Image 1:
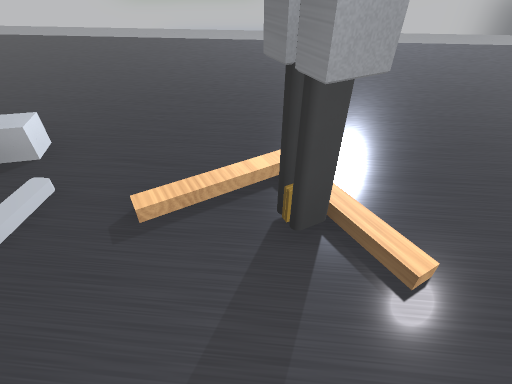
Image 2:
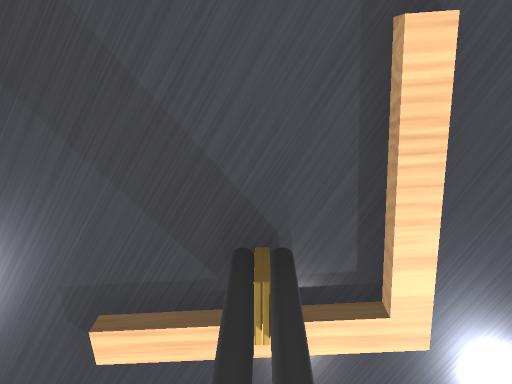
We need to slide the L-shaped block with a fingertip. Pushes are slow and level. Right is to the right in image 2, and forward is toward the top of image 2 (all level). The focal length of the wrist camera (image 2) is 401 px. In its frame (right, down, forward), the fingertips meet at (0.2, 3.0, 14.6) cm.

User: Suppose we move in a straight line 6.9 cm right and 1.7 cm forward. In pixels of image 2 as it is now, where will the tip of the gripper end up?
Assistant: (461, 233)

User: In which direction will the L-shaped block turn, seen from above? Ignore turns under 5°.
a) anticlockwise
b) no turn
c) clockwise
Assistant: b

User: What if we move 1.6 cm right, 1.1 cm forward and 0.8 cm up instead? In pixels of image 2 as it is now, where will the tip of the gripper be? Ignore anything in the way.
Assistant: (310, 260)
